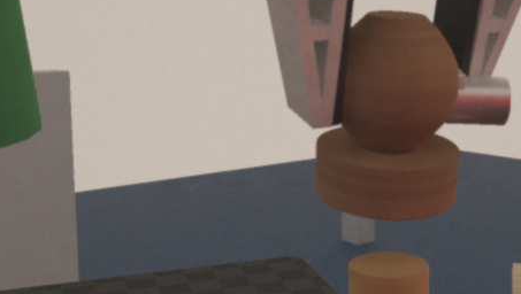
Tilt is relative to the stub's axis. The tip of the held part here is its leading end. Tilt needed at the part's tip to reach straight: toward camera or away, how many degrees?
Toward, 10°
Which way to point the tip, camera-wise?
Toward the camera.
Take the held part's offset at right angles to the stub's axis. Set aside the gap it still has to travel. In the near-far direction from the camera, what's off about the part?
It's too far from the camera.
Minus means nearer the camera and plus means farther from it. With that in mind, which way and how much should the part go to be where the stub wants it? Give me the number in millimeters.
-4 mm
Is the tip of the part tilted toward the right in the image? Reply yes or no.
no
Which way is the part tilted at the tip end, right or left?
Left
